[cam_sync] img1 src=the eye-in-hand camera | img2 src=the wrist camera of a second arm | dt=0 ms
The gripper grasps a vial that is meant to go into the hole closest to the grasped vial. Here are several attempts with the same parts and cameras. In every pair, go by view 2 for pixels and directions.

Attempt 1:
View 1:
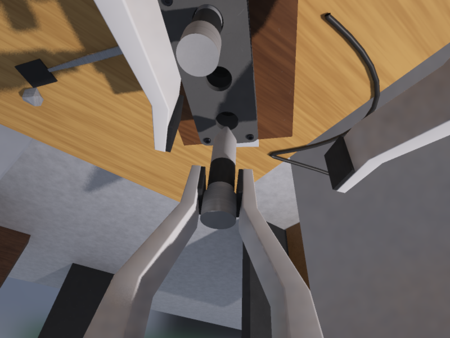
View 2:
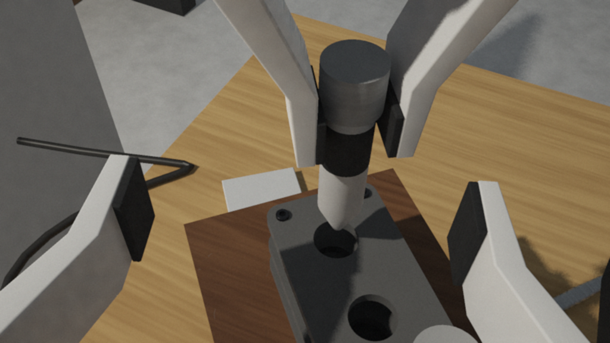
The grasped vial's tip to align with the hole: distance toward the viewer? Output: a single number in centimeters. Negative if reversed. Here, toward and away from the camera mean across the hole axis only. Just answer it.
0.00

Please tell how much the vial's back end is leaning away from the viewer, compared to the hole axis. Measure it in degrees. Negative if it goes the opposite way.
0.0
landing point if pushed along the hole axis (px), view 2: (336, 238)

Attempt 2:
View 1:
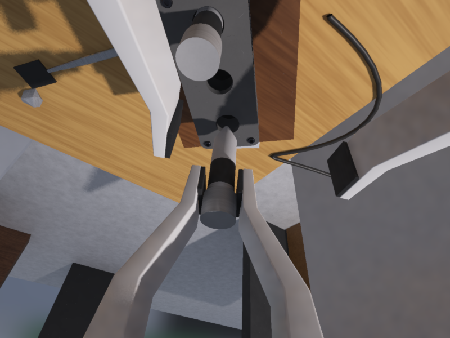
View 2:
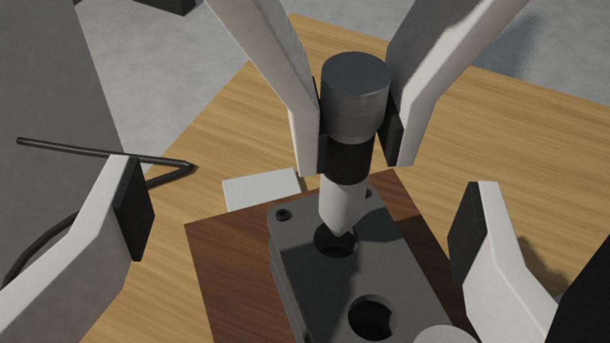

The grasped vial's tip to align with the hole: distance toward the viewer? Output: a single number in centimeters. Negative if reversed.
0.02

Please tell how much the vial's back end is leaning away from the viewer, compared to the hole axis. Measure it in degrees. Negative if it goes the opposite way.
0.2
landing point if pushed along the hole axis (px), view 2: (337, 238)

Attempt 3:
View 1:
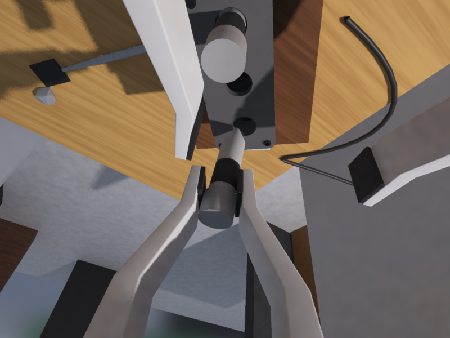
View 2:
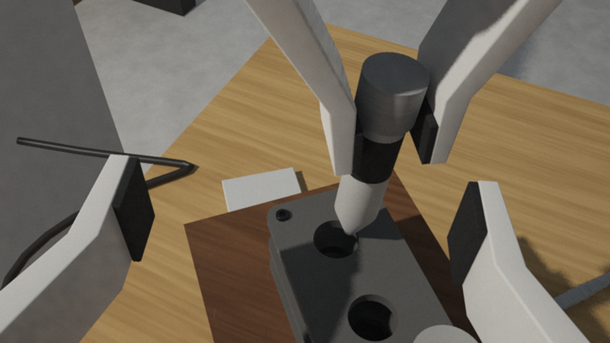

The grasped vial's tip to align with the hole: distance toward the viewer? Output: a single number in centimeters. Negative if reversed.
0.22

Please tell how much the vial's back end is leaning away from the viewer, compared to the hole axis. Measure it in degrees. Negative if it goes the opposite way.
1.3
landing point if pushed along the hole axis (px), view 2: (348, 235)

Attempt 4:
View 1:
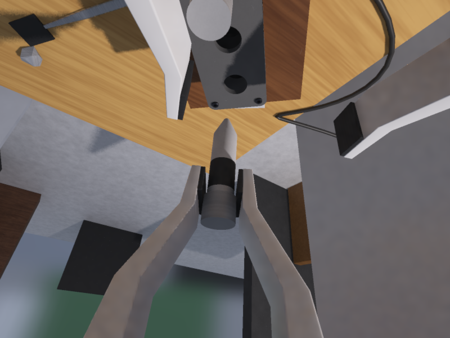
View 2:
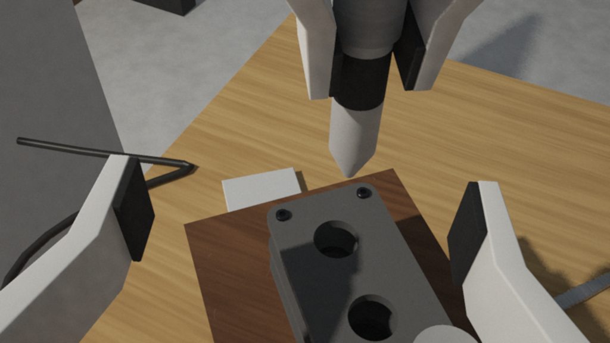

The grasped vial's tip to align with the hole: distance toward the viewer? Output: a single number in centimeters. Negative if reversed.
0.81

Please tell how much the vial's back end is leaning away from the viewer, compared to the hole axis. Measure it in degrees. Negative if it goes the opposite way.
0.0
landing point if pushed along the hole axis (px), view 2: (343, 220)

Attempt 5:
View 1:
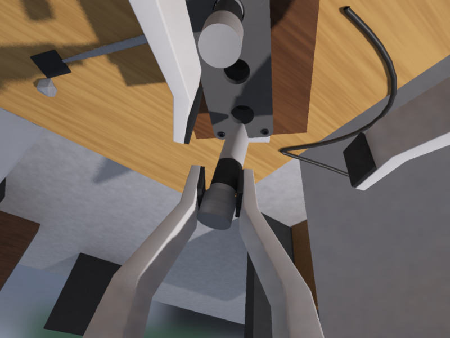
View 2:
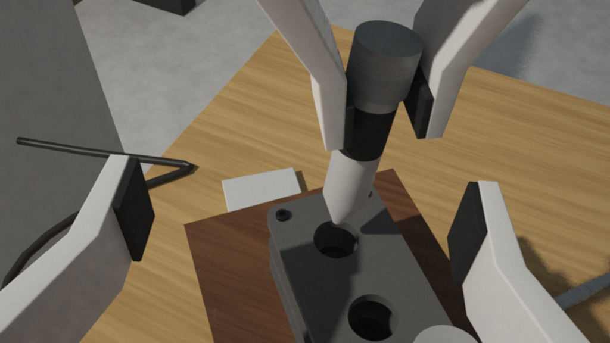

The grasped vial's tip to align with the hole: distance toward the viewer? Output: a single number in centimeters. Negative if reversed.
0.00

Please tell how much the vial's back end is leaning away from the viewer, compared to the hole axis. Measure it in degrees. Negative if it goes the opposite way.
6.1
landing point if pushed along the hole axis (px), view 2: (335, 238)
